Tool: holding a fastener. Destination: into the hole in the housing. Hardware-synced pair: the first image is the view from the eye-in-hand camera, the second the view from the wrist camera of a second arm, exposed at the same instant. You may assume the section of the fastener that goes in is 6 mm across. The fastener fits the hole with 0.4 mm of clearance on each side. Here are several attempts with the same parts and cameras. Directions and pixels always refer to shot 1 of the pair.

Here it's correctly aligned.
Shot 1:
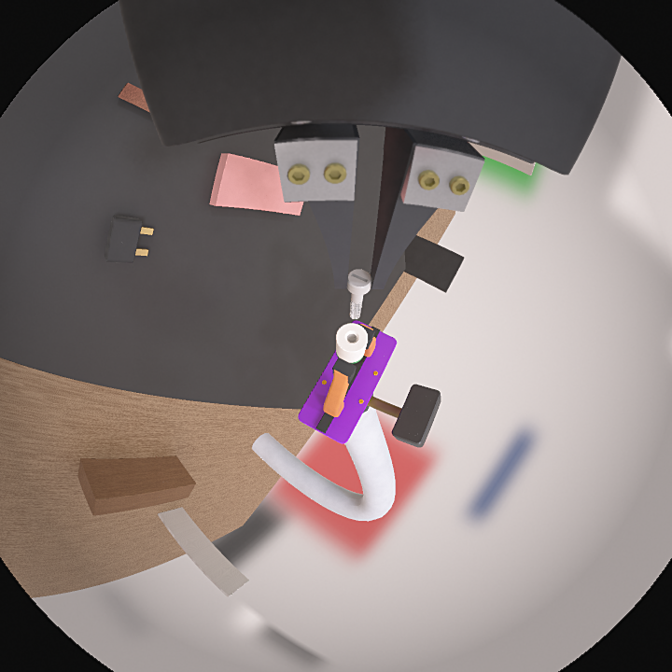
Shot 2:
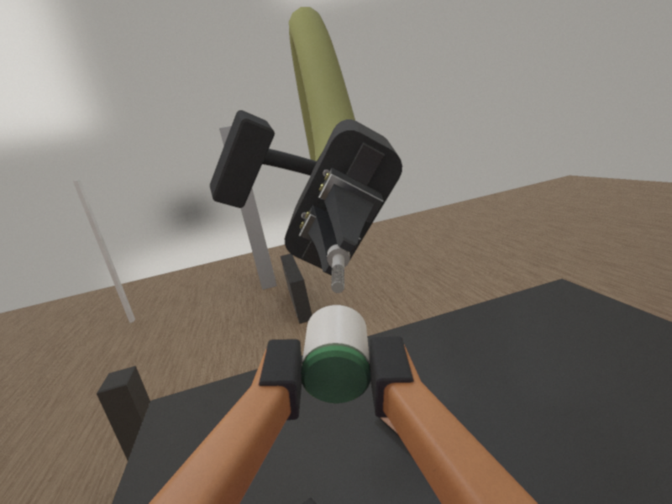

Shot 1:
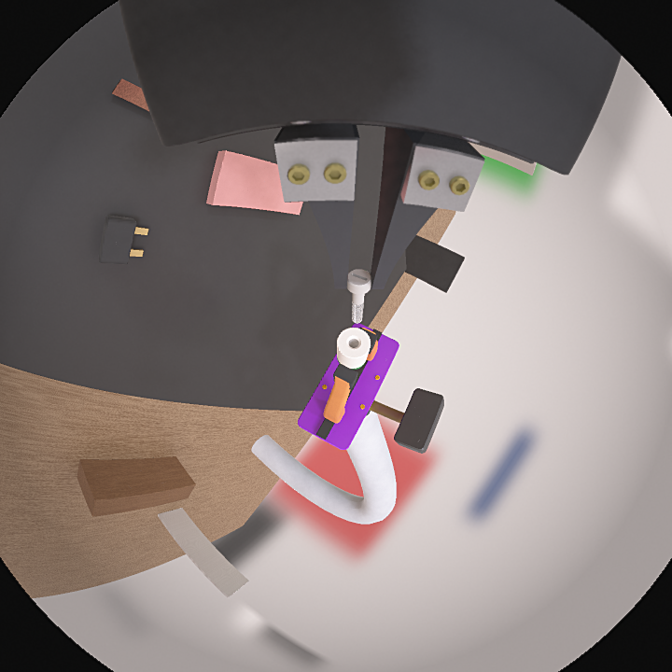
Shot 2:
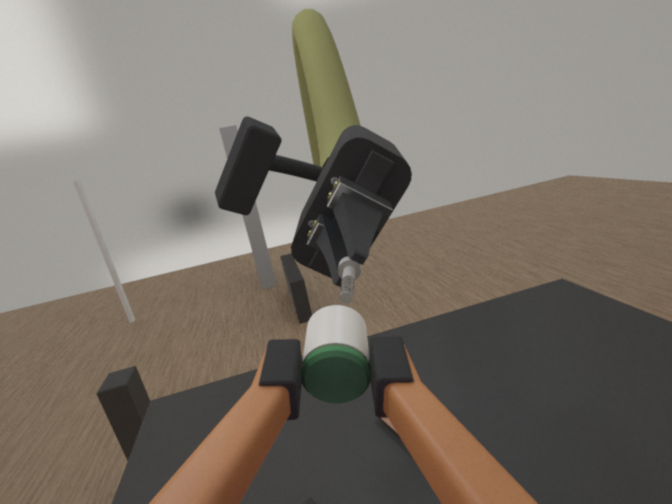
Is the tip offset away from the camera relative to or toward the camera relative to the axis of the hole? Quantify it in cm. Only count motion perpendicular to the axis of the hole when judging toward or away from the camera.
0.38 cm away
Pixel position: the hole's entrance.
[353, 342]
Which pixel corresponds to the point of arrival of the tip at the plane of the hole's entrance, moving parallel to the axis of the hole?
[354, 336]
